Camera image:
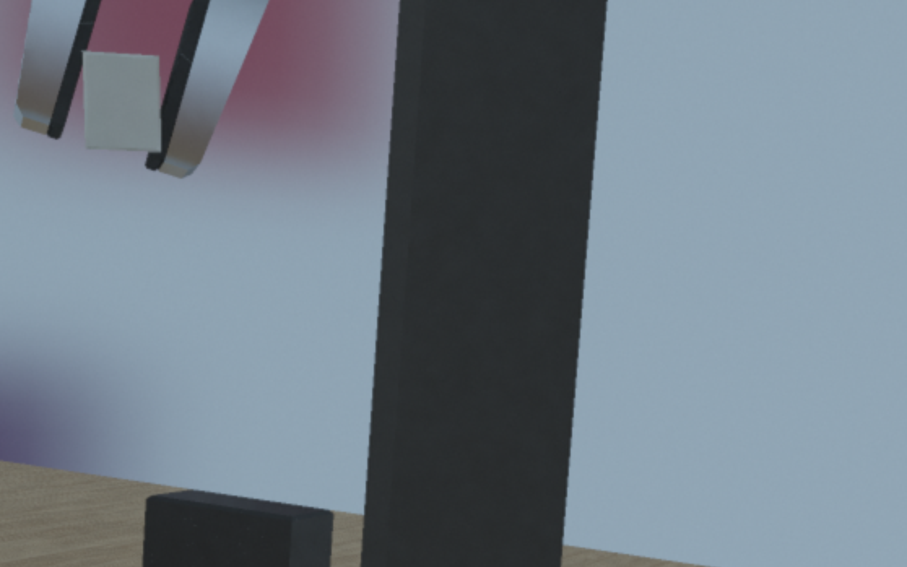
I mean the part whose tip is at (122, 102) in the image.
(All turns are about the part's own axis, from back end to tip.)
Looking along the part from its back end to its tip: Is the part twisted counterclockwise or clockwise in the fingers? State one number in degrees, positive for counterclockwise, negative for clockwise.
-17

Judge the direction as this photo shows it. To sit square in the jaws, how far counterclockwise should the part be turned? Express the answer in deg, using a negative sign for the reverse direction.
-17

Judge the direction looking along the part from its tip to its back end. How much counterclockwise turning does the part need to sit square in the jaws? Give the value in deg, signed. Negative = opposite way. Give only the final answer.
-17

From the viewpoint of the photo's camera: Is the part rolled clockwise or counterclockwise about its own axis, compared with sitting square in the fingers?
Counterclockwise
